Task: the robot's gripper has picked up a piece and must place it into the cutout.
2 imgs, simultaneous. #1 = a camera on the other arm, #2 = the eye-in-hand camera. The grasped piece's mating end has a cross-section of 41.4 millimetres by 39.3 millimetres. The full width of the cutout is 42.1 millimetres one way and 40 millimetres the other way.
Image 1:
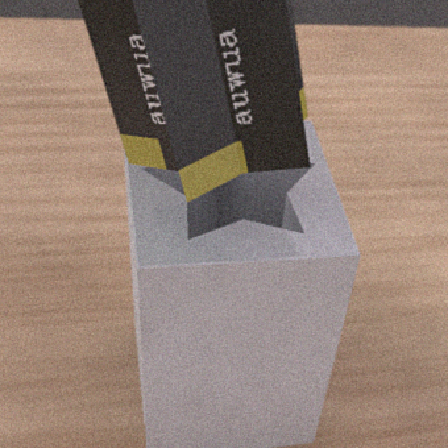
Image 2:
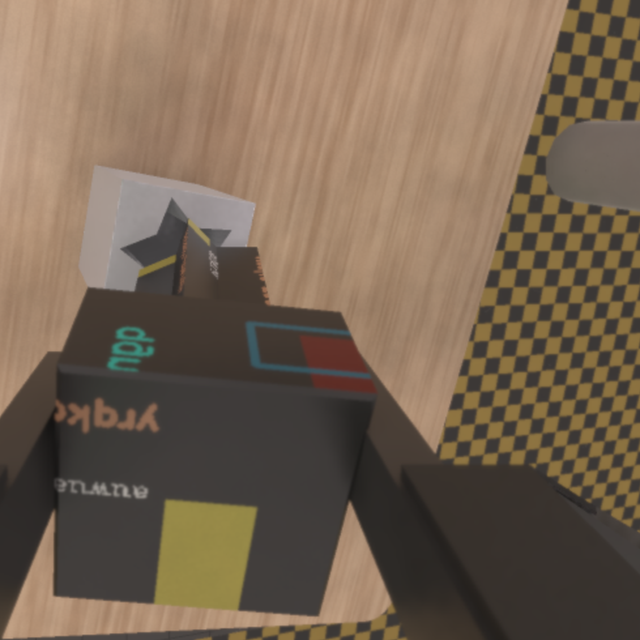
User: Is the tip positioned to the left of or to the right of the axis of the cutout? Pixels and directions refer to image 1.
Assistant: left

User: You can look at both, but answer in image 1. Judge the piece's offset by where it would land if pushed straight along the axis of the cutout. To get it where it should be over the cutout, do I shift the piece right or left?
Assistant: right

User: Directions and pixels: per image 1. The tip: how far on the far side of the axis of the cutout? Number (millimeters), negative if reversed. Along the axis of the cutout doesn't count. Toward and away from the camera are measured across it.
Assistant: -5.9

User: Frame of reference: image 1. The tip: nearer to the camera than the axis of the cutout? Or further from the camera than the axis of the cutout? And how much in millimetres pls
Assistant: 5.9 mm nearer

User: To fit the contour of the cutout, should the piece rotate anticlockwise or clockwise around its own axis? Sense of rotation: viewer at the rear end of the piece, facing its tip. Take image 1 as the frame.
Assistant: clockwise

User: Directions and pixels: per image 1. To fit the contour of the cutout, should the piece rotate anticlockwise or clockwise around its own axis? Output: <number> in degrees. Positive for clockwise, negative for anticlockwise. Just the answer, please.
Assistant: 7

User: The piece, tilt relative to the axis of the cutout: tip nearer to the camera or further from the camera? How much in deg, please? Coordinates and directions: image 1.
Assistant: 11 deg nearer

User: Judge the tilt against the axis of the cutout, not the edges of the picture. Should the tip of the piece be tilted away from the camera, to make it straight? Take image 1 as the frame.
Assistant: Yes

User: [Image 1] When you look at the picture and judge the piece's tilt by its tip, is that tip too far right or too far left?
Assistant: The tip is too far right.

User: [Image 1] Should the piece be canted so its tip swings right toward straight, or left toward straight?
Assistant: Left
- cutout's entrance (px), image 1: (235, 184)
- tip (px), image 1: (228, 150)
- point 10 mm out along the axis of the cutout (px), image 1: (237, 149)
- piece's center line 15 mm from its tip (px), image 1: (213, 82)
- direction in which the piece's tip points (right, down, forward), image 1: [0.12, 0.78, 0.61]
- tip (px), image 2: (201, 276)
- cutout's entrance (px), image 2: (179, 257)
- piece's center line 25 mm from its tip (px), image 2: (201, 307)
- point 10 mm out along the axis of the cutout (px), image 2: (186, 263)
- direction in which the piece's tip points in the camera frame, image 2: [0.00, -0.41, 0.91]
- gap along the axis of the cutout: 13.7 mm
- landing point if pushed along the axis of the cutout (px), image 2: (191, 267)
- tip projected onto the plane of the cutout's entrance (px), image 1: (225, 199)

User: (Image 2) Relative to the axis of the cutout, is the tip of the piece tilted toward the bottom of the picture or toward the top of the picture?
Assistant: up
